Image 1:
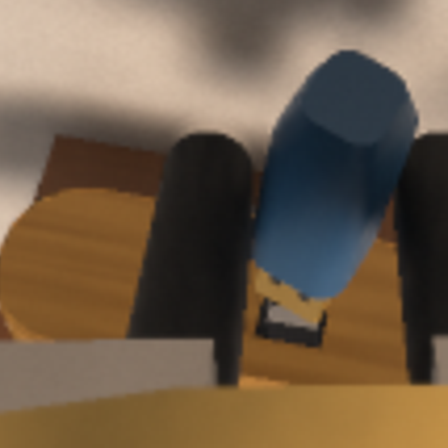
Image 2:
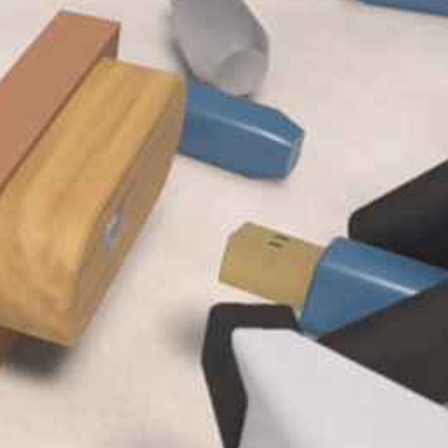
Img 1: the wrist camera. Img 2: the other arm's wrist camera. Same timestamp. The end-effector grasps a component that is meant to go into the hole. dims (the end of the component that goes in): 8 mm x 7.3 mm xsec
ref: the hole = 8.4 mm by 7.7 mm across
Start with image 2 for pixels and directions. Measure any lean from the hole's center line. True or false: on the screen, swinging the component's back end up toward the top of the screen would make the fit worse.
False
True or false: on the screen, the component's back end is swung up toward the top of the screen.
False
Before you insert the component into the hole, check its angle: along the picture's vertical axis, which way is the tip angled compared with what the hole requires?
Up
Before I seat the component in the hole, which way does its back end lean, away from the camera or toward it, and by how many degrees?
Toward the camera, by 6 degrees.
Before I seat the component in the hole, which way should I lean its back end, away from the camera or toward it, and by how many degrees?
Away from the camera, by 6 degrees.
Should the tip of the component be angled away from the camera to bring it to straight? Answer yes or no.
no
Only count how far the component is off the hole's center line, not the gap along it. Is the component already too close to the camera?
Yes
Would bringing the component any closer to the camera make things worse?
Yes
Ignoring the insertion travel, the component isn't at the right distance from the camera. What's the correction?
Move it farther from the camera.
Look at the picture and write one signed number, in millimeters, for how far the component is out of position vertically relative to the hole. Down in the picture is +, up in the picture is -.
-1.4 mm
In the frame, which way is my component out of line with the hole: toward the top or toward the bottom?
top
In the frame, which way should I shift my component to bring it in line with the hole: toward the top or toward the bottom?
bottom
